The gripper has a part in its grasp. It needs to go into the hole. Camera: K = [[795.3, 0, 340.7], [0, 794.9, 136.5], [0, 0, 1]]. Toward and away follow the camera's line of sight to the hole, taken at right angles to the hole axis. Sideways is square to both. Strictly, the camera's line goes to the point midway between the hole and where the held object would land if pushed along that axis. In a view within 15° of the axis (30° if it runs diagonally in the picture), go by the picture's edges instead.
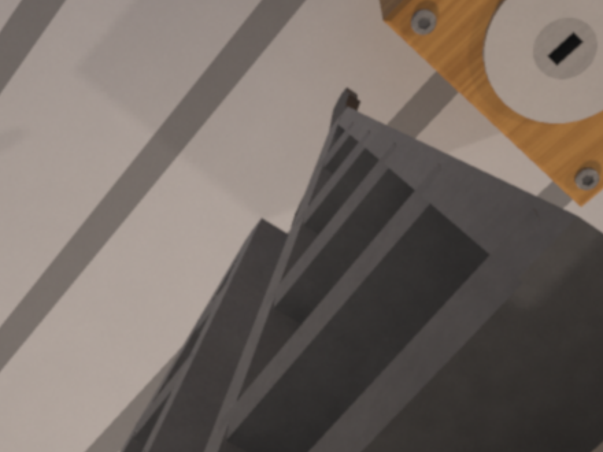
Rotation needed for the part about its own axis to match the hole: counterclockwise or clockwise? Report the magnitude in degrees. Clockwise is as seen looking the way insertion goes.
Clockwise, 8°
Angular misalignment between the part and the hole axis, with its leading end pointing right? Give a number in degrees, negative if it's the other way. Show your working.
Leading end at (349,94)
10 mm back along its center line: (345,117)
If it were straight, that would be at (349,113)
The difference has a component of 5.5 px left
At about 5.37 px/mm, that's 5.5 / 5.37 = 1.0 mm
Its back end leans asin(1.0 / 10) = 6° that way, so its leading end points right
Answer: 6
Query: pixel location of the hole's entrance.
(565,48)
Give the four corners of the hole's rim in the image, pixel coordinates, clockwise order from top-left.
(546,55), (573,31), (583,41), (556,66)
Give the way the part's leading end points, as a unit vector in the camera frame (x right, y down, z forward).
[0.08, -0.47, 0.88]
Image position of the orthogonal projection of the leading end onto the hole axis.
(568,52)
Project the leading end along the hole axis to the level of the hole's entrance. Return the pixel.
(349,89)
